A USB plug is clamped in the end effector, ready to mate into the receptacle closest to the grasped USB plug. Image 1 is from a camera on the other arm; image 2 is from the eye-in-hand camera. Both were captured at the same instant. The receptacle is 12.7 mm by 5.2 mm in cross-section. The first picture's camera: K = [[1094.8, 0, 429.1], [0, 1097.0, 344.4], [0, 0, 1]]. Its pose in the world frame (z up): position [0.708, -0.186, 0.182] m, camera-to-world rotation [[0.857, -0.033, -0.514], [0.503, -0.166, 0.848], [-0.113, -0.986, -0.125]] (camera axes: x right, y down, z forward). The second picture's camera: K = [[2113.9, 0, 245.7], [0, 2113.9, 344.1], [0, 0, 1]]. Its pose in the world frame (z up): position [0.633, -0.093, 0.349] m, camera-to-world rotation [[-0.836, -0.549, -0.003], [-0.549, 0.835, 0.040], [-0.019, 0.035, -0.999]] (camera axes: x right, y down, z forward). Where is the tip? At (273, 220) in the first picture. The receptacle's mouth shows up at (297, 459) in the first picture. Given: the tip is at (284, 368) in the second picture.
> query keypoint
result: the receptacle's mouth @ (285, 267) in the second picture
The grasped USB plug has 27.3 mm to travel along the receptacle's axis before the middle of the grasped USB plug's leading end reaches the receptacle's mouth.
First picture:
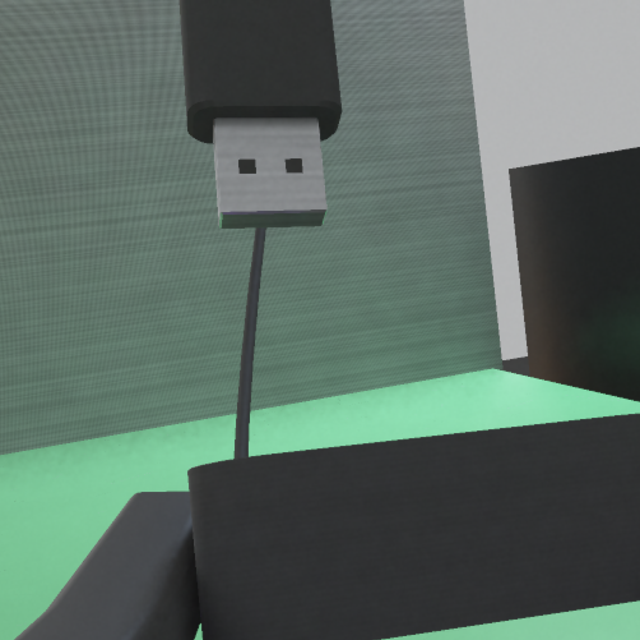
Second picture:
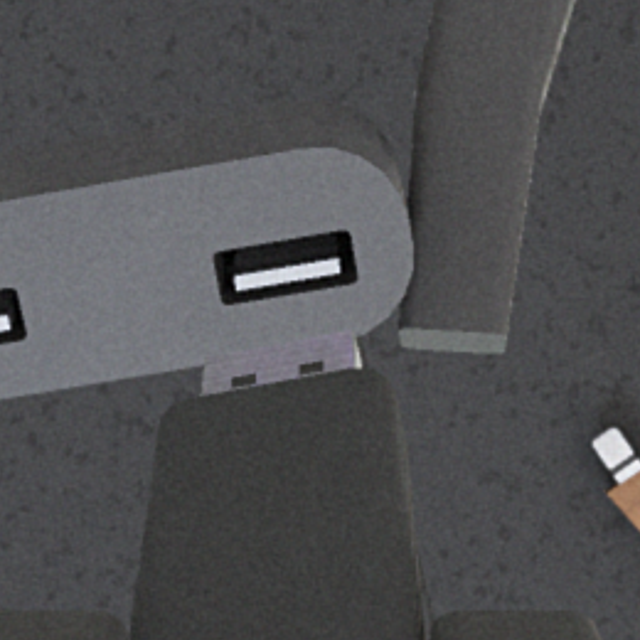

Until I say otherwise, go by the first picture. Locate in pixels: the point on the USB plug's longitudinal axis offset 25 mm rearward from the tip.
(256, 27)
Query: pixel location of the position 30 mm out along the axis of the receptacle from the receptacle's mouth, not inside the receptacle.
(269, 198)
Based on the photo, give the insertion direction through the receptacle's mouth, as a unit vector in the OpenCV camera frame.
[0.13, 0.98, -0.17]
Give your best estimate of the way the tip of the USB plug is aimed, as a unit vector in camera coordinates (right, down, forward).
[0.12, 0.96, -0.27]
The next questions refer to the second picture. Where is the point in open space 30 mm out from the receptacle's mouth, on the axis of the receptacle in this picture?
(287, 380)
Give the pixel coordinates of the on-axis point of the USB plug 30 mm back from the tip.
(280, 564)
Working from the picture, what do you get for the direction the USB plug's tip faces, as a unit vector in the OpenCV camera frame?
[0.02, -0.42, 0.91]
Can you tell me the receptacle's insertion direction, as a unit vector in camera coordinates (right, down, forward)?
[0.01, -0.33, 0.95]
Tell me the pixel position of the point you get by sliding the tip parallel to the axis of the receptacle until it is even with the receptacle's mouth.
(283, 267)
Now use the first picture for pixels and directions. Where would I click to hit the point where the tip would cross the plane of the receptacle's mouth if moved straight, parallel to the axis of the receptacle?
(298, 459)
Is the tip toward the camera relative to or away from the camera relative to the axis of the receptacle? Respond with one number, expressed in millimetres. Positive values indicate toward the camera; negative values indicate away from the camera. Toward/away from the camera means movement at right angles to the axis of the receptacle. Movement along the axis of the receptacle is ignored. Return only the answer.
+0.1
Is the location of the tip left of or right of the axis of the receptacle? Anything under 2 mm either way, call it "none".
none
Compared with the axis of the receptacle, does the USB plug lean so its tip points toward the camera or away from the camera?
Toward
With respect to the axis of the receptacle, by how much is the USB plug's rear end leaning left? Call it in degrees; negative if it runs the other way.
-1
